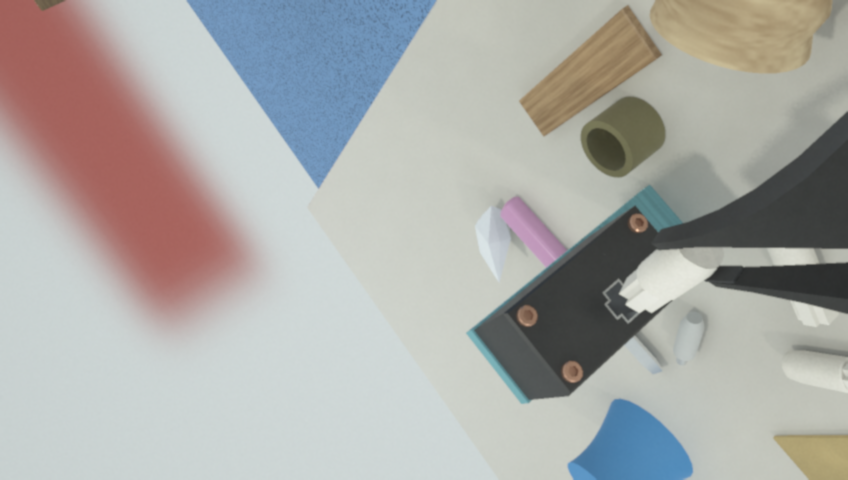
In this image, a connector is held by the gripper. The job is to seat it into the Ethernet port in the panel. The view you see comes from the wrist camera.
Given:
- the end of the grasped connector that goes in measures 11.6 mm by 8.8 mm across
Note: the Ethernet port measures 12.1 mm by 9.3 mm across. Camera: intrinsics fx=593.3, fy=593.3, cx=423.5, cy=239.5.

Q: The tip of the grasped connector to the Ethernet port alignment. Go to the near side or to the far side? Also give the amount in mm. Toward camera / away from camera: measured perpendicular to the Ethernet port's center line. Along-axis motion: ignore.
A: far side, 1.7 mm

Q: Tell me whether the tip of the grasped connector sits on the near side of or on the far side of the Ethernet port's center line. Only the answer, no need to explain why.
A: near side

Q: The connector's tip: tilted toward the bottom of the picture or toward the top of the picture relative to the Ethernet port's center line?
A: down

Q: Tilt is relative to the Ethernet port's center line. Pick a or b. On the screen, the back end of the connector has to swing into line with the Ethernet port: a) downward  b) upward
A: a

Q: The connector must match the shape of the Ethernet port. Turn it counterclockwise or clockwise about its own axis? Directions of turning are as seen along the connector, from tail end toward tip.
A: clockwise

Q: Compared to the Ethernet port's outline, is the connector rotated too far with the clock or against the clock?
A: against

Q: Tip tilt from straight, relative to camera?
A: 3° away from the camera.

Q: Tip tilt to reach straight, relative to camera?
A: 3° toward the camera.

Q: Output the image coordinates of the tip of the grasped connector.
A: [638, 295]

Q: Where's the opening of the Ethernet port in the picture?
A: [623, 301]

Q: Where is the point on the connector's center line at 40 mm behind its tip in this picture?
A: [700, 248]

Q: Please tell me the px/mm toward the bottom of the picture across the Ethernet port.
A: 3.0

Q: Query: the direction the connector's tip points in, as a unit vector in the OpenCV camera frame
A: [-0.07, 0.39, 0.92]

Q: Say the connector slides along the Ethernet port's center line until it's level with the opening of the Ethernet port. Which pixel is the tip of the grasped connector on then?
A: [619, 302]

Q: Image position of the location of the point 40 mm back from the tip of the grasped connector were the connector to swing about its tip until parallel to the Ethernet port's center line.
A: [717, 264]
